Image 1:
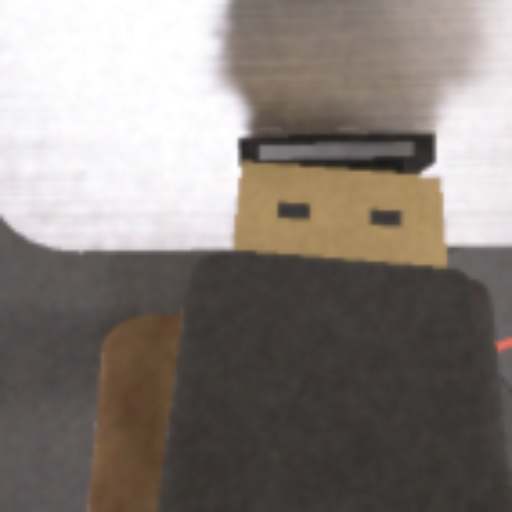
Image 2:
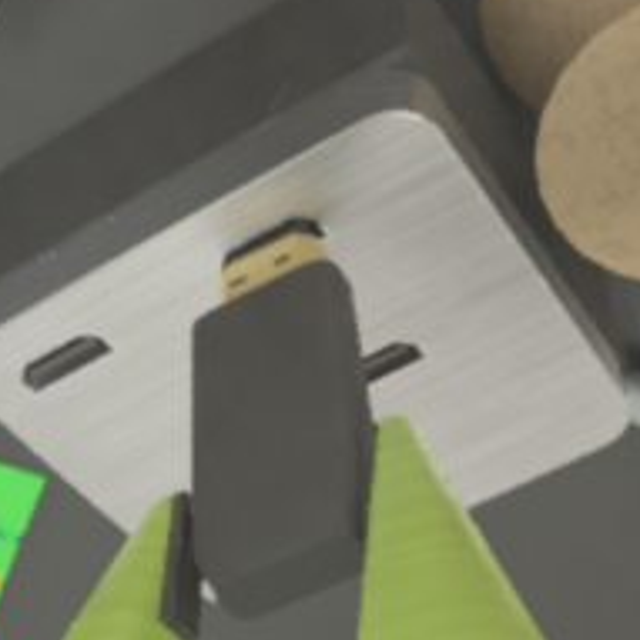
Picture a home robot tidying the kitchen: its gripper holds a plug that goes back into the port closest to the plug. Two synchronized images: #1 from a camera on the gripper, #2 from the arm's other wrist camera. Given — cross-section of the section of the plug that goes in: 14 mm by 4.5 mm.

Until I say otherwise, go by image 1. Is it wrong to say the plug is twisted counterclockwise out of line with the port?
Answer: Yes

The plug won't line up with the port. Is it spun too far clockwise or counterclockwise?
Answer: It's spun 4° too far clockwise.

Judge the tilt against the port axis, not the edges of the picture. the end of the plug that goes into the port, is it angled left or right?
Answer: right

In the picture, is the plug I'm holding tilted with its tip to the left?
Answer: No

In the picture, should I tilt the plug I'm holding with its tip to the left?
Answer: Yes
